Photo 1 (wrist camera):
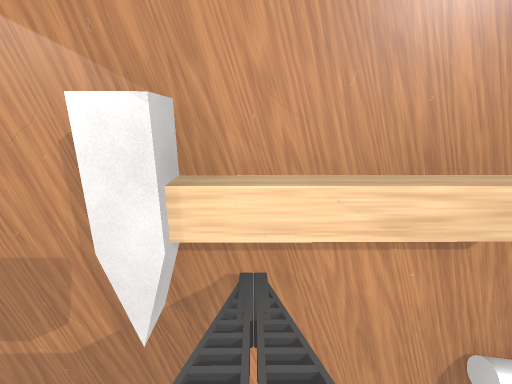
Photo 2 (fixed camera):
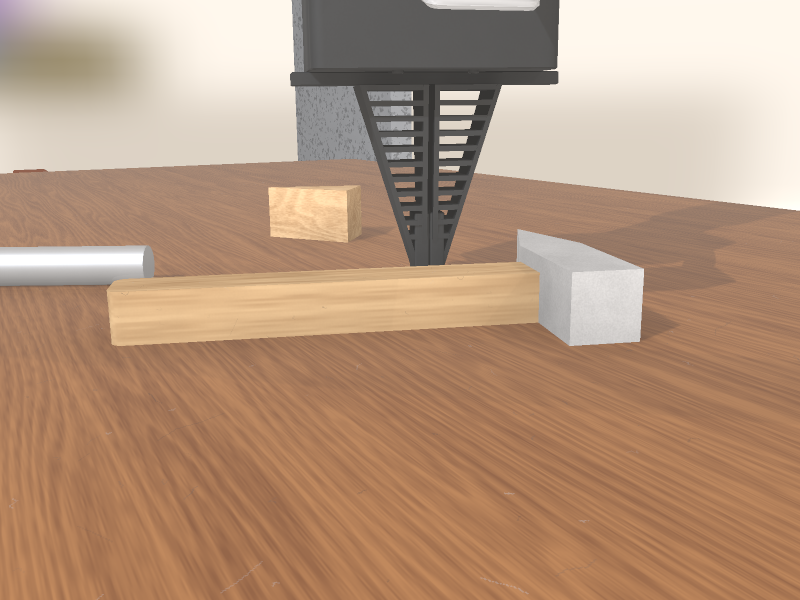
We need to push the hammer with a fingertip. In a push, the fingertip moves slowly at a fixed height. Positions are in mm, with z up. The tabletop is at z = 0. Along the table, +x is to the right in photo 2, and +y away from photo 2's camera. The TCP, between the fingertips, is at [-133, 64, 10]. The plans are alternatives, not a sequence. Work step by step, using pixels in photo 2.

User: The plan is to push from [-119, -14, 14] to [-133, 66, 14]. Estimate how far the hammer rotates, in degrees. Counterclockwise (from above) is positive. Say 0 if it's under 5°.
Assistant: Center of mass: [542, 285]
Path: [469, 307] to [426, 269]
Looking along the push, its line passes 42 mm left of the center of mass.
Pushing on the left turns it clockwise.
Answer: -55

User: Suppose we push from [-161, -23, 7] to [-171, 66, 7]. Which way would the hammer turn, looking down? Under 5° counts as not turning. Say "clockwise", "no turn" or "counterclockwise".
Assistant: Center of mass: [542, 285]
Path: [362, 331] to [350, 283]
Looking along the push, its line passes 82 mm left of the center of mass.
Pushing on the left turns it clockwise.
Answer: clockwise

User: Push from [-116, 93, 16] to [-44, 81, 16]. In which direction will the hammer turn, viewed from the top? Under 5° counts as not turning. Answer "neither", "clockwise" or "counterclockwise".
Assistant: Center of mass: [542, 285]
Path: [458, 255] to [601, 258]
Looking along the push, its line passes 62 mm left of the center of mass.
Pushing on the left turns it clockwise.
Answer: clockwise

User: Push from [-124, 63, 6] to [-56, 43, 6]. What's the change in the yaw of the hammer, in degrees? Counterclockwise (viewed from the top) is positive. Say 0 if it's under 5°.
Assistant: Center of mass: [542, 285]
Path: [446, 287] to [593, 294]
Looking along the push, its line passes 25 mm left of the center of mass.
Pushing on the left turns it clockwise.
Answer: -39
